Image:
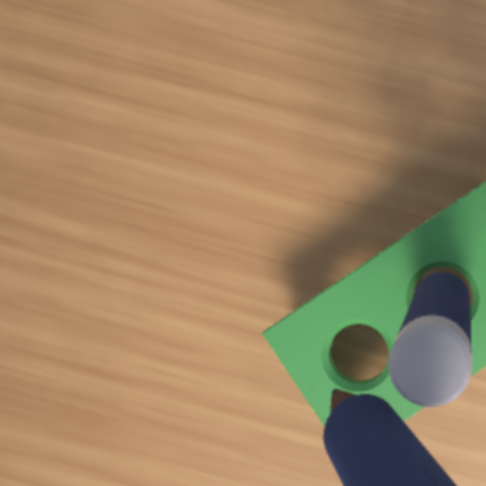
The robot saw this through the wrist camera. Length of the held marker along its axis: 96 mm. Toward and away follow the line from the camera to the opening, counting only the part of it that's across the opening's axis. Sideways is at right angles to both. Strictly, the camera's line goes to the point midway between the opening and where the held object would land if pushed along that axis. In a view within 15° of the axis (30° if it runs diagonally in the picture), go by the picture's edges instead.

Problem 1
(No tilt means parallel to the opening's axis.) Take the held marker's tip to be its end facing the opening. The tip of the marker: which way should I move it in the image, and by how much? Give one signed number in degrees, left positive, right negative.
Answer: -19°

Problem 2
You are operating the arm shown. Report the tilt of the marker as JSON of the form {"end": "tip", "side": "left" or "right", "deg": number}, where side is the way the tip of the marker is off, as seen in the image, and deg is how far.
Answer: {"end": "tip", "side": "left", "deg": 19}

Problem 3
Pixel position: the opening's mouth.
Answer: (357, 355)

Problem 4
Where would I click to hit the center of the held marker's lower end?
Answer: (335, 391)

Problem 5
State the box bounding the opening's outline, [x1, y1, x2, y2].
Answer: [327, 325, 387, 385]

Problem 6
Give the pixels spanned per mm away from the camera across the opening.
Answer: 3.6

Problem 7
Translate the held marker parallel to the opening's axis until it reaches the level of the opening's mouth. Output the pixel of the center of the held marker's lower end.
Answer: (356, 355)

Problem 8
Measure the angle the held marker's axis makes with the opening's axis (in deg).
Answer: 21°
